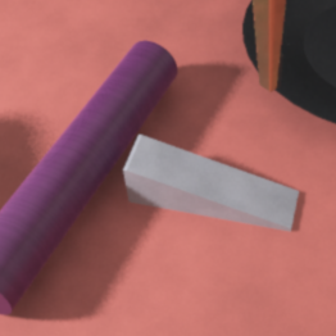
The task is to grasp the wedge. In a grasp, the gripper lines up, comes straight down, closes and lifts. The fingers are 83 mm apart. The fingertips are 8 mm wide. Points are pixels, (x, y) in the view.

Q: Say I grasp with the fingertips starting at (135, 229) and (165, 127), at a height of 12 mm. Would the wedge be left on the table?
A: No
